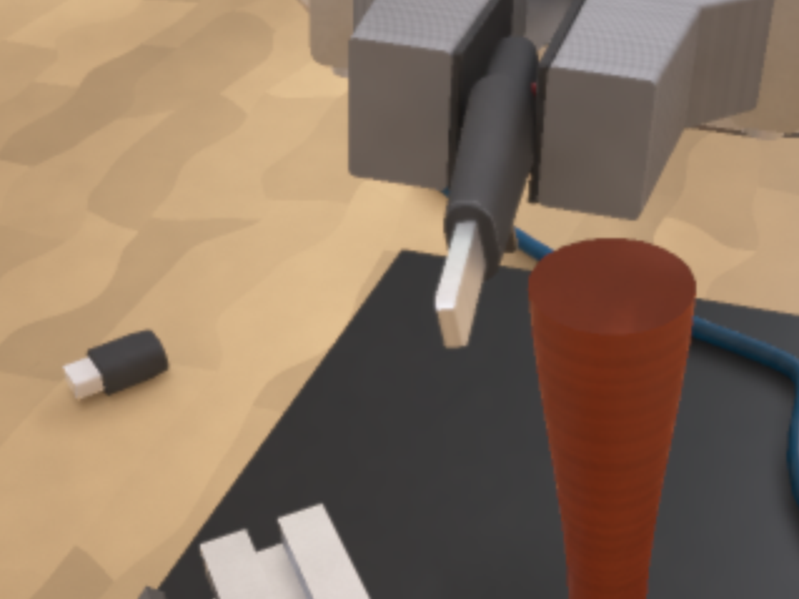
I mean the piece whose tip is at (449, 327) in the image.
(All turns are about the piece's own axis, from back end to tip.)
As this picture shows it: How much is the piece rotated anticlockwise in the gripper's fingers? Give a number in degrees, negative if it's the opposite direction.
13
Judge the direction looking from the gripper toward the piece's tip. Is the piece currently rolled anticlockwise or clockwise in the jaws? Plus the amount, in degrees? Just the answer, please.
13° clockwise
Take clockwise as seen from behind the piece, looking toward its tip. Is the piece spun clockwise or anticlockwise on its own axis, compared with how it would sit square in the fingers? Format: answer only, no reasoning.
clockwise
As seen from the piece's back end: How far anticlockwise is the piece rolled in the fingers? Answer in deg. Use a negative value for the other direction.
-13
